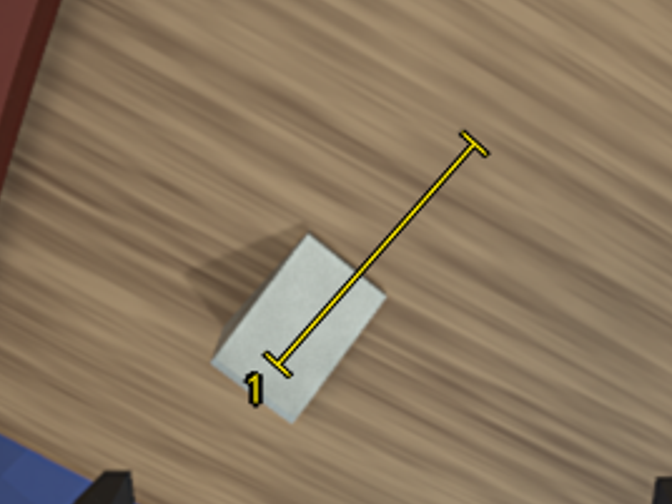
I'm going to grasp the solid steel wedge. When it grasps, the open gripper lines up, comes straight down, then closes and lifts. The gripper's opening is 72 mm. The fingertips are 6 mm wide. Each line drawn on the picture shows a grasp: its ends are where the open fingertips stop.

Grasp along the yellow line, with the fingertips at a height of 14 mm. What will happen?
A finger hits the solid steel wedge on the way in.
